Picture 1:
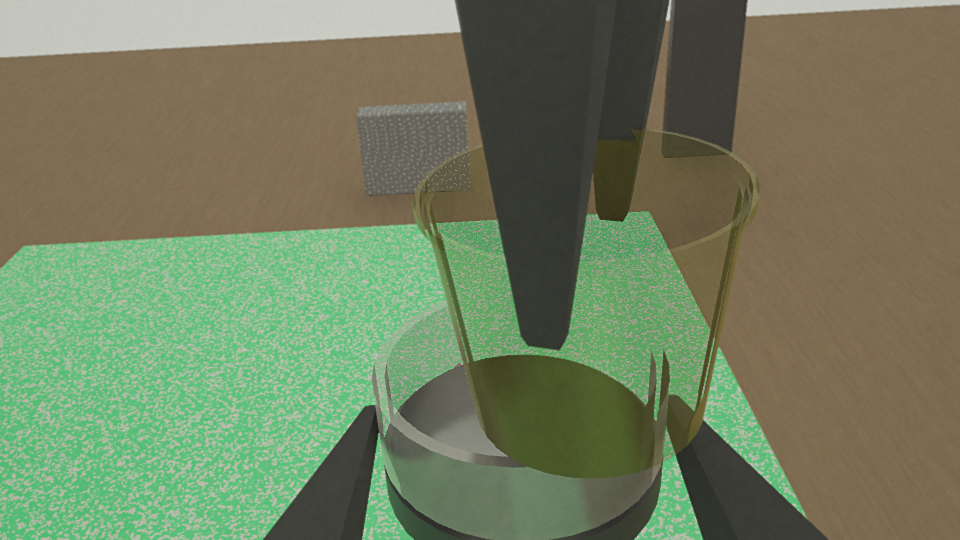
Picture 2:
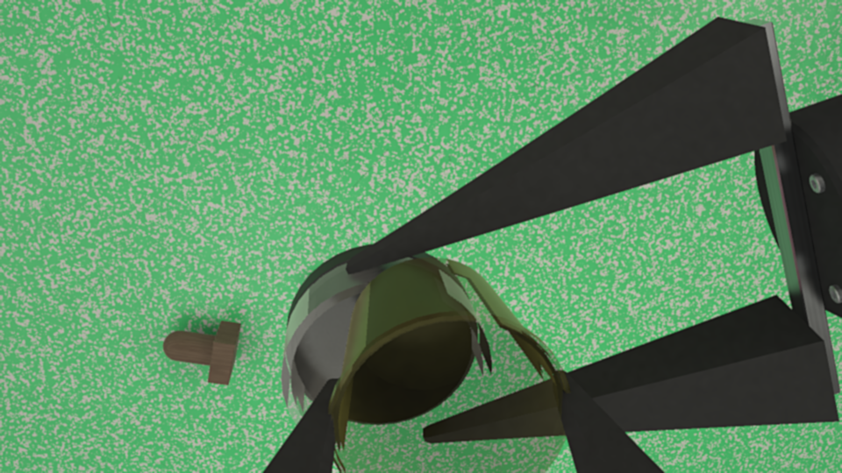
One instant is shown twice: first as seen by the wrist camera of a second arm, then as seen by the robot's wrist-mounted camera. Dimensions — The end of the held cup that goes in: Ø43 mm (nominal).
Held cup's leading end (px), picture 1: (588, 398)
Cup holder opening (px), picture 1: (519, 363)
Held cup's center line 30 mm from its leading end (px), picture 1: (583, 260)
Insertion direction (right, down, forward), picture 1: [0.05, 0.87, 0.50]
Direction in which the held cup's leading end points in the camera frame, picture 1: [0.09, 0.87, 0.48]
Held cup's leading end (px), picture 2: (426, 326)
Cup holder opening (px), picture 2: (388, 376)
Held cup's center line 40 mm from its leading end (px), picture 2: (448, 412)
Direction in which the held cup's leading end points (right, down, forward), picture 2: [-0.12, -0.38, 0.92]
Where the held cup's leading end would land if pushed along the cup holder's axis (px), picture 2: (425, 321)
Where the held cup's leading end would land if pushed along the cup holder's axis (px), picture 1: (587, 410)
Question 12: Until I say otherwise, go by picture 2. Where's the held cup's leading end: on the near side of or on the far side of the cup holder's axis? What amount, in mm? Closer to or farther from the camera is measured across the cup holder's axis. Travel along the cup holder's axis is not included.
Near side, 15 mm
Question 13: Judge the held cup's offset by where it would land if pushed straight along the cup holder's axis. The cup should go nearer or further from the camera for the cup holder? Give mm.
Further, 15 mm.
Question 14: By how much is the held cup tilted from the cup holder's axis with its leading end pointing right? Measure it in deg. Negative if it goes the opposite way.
1
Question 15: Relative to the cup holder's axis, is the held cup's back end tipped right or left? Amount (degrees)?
Left, 1 degree
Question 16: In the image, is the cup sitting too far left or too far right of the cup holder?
Right
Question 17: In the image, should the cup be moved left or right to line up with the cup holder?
Left
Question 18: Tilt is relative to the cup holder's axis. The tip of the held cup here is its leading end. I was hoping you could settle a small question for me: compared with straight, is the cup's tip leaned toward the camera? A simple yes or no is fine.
Yes
